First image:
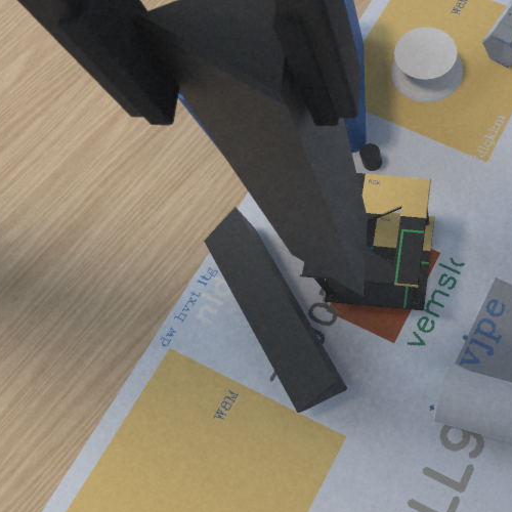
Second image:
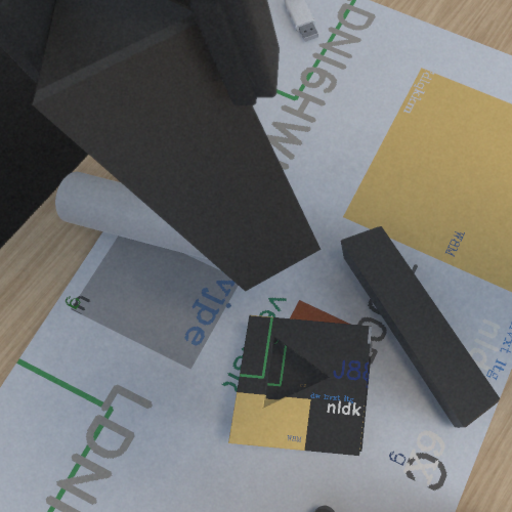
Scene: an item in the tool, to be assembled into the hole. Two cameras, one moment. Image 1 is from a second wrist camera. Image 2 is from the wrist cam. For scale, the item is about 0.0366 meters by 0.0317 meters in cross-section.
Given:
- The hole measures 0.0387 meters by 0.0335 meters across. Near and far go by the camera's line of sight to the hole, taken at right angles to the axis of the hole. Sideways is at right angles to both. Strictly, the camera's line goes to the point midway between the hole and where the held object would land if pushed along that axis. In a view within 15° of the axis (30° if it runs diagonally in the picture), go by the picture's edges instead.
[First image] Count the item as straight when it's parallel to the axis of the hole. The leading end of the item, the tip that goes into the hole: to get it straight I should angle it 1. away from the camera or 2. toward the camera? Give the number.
2
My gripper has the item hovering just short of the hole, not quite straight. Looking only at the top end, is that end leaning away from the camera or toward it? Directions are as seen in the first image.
Toward the camera.
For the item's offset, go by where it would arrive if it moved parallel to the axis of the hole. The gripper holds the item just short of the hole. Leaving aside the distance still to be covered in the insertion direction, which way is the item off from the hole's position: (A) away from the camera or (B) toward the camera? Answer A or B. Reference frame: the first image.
B
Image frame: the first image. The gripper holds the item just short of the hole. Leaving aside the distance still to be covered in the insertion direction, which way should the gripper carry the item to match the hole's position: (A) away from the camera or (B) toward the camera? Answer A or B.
A
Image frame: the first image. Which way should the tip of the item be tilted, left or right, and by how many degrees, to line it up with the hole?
Right, 3 degrees
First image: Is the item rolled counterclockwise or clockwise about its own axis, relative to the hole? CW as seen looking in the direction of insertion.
counterclockwise
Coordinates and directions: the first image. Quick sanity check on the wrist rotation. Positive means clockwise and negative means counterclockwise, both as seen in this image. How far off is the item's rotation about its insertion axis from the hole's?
-5°
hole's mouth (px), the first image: (379, 233)
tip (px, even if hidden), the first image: (341, 256)
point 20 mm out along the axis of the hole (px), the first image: (374, 220)
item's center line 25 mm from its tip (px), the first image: (332, 235)
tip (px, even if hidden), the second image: (273, 251)
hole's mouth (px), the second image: (288, 373)
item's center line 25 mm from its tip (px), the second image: (257, 230)
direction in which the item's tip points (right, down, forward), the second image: [0.05, 0.30, 0.95]
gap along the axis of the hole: 81.3 mm
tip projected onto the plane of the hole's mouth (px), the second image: (298, 295)
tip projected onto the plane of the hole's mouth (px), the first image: (369, 304)
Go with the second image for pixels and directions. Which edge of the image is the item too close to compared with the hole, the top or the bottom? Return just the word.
top
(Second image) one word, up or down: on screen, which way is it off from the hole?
up
